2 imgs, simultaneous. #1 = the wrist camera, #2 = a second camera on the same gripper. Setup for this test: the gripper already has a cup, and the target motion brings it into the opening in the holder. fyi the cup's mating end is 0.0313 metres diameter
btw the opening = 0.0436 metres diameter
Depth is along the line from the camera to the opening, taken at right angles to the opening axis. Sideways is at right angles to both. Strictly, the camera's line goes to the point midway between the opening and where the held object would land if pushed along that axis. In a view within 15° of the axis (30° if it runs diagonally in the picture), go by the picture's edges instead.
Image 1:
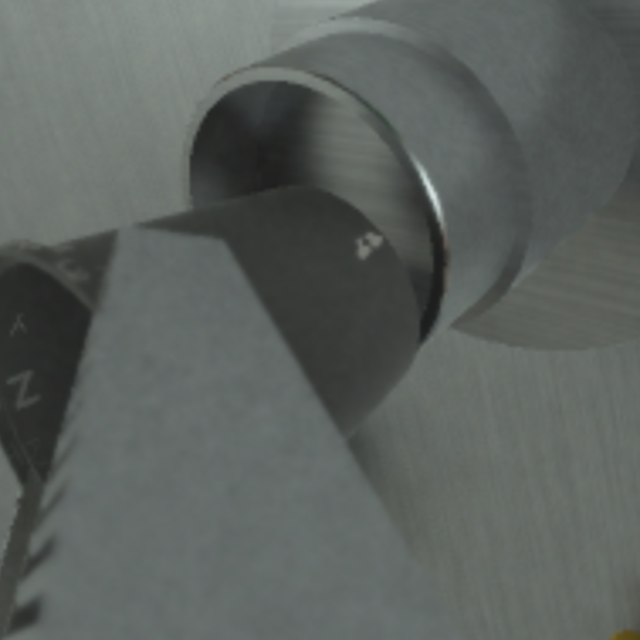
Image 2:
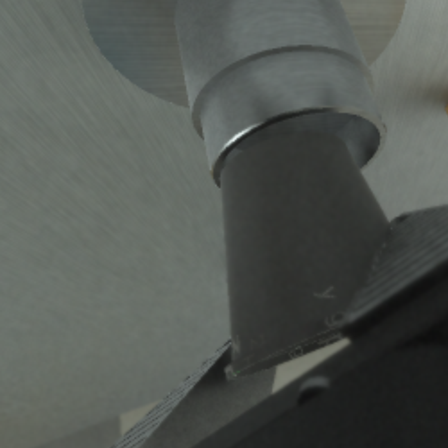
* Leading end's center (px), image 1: (320, 292)
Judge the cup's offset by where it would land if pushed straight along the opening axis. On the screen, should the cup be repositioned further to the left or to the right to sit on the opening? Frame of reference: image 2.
It should be repositioned further to the right.
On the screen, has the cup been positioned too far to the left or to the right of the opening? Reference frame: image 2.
It has been positioned too far to the left.
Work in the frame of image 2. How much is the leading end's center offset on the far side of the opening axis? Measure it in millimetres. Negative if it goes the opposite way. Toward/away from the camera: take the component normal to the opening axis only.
-8.3
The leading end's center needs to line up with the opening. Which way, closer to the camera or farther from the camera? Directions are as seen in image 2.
Farther
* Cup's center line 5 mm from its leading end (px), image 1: (296, 306)
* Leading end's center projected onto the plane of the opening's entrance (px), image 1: (340, 278)
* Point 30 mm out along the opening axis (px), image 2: (336, 263)
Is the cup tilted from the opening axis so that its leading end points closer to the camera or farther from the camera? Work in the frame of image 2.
Closer
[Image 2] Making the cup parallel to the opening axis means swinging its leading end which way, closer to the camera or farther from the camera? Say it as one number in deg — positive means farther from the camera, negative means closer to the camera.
3
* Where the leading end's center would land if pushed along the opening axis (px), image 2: (282, 151)
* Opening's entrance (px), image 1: (295, 226)
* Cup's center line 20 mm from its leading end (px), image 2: (309, 239)
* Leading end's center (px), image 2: (286, 166)
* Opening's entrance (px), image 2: (305, 160)
